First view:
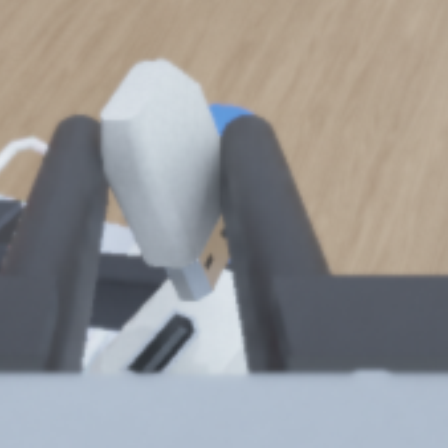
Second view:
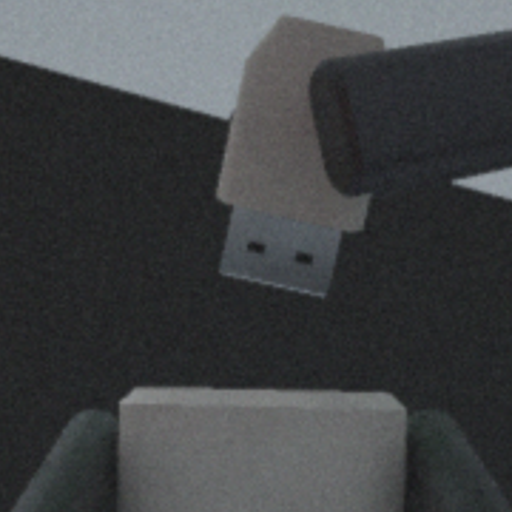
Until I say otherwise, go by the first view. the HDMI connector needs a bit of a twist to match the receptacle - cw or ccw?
cw
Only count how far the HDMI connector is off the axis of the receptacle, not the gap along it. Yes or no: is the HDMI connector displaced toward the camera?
No
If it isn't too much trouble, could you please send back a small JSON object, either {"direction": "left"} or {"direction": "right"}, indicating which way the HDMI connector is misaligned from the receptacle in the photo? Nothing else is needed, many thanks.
{"direction": "right"}
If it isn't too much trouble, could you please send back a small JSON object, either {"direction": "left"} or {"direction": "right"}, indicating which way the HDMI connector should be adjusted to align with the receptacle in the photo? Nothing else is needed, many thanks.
{"direction": "left"}
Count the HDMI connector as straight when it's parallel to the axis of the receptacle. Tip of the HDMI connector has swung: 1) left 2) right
2
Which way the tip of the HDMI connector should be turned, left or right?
It should be turned to the left.
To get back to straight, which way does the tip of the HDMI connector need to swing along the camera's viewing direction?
Toward the camera
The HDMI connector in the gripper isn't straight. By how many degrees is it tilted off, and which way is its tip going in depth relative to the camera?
4°, tip away from the camera
